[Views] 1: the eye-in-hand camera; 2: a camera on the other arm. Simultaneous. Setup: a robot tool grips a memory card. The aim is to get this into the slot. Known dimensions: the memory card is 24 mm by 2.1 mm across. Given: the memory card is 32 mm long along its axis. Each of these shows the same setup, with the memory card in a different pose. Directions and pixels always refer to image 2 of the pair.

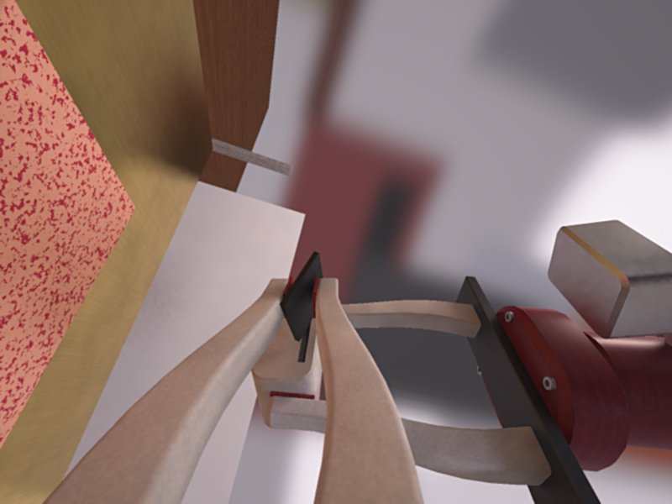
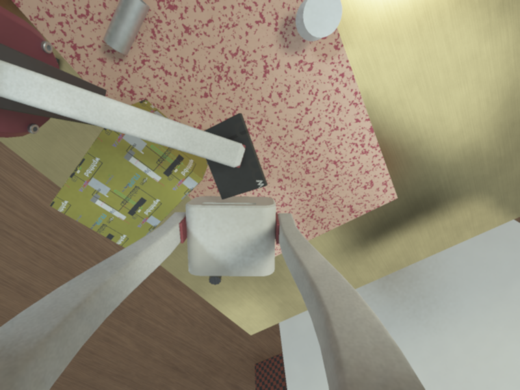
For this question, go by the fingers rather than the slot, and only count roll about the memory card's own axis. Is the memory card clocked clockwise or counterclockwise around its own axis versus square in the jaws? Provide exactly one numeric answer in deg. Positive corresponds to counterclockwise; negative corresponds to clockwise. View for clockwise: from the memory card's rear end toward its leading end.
-26

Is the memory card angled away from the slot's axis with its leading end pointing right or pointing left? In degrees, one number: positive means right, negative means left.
20

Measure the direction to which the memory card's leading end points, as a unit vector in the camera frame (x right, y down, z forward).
[0.34, 0.93, 0.13]

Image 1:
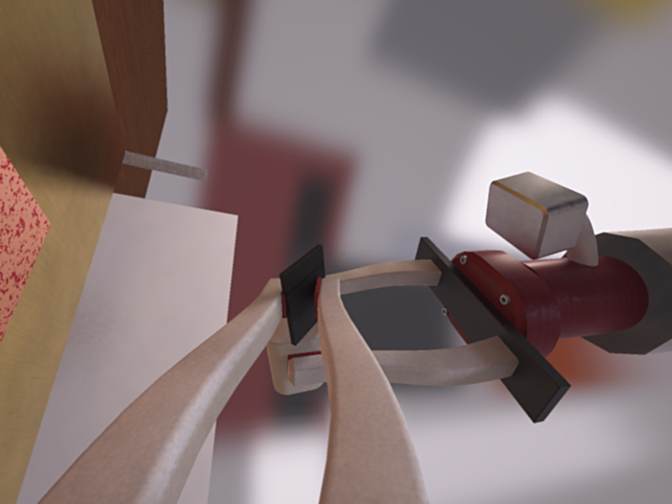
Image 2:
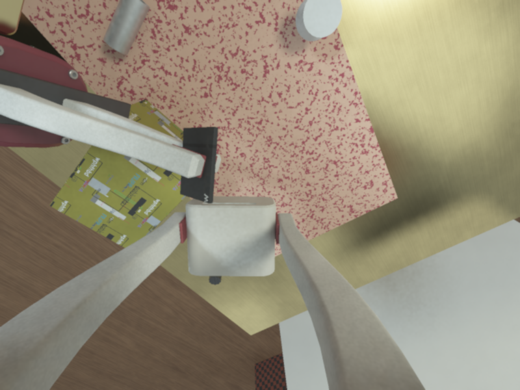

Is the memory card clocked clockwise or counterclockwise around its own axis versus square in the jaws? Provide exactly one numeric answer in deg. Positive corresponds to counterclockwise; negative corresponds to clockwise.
-29

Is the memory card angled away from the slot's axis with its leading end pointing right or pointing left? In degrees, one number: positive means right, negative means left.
-5

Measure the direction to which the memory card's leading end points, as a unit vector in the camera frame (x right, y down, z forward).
[-0.10, 0.99, 0.14]

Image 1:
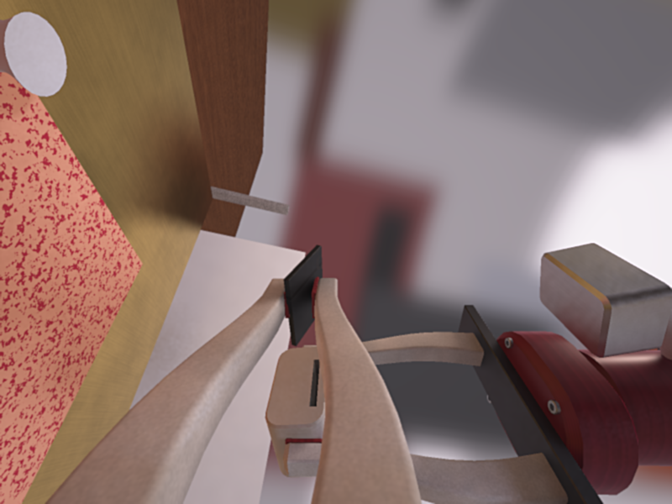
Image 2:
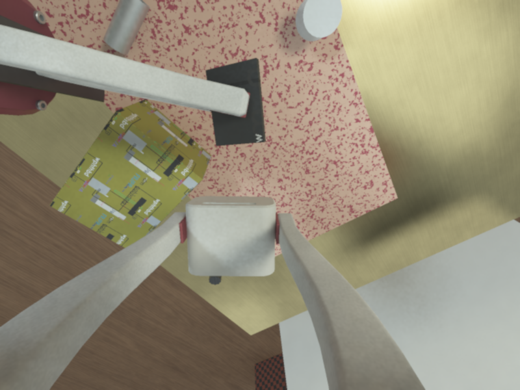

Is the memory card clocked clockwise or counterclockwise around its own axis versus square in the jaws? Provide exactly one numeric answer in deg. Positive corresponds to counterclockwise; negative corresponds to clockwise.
-24

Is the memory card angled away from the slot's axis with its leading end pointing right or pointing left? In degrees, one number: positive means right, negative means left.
6

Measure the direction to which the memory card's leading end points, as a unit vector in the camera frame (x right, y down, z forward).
[0.10, 0.96, 0.25]
